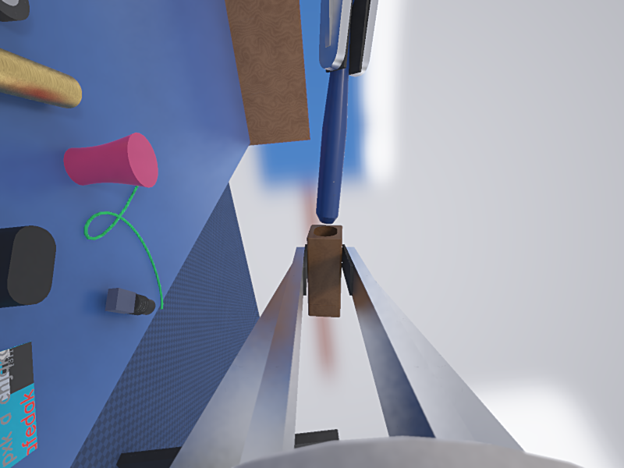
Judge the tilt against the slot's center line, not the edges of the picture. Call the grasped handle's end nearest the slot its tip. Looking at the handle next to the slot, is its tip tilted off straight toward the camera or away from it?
Its tip is tilted off toward the camera.
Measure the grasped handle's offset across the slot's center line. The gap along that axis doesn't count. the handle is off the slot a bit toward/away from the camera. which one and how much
away, 6.4 mm
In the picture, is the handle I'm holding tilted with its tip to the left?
Yes
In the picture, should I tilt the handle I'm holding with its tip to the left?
No
